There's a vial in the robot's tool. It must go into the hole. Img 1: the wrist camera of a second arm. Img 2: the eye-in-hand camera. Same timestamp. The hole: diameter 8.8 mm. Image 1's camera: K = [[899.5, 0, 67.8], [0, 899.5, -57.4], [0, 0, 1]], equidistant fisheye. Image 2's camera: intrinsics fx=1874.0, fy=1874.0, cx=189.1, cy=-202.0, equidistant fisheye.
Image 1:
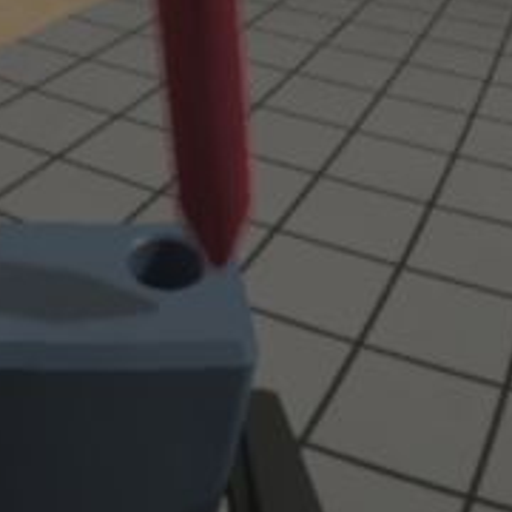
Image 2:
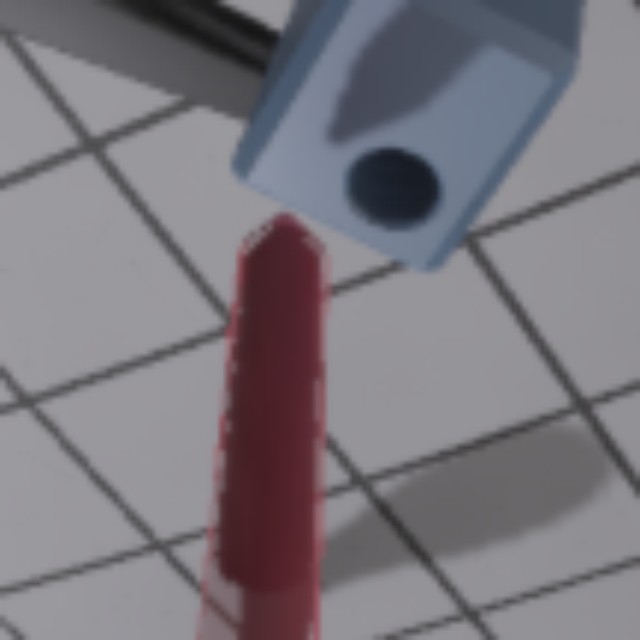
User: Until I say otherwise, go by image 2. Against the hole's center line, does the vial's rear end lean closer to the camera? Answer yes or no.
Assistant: Yes
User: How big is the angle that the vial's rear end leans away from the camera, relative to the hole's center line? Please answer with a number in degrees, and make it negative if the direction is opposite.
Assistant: -7
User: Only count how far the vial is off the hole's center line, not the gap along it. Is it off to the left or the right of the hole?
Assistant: left
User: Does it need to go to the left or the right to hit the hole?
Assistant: right
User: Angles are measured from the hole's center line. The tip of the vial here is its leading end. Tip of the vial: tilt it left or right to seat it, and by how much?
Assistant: Right by 8°
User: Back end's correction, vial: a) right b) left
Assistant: b
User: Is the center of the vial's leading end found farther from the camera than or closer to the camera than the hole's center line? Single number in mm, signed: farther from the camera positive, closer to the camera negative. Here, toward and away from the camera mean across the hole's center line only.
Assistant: 2.3
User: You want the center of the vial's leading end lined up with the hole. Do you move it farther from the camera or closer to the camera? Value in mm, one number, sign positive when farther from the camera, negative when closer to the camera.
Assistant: -2.3
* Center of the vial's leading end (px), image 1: (219, 267)
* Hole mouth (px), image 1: (166, 261)
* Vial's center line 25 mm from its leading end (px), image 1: (200, 47)
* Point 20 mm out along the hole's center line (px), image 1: (181, 115)
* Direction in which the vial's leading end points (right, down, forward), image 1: [0.14, 0.95, 0.28]
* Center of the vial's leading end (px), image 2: (285, 221)
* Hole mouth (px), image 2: (393, 189)
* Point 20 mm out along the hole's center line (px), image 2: (358, 321)
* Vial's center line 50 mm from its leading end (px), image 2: (262, 581)
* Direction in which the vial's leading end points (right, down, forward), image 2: [0.08, -0.31, 0.95]
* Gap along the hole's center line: 6.4 mm
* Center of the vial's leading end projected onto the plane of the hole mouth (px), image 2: (298, 182)
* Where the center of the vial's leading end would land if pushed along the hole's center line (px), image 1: (212, 310)
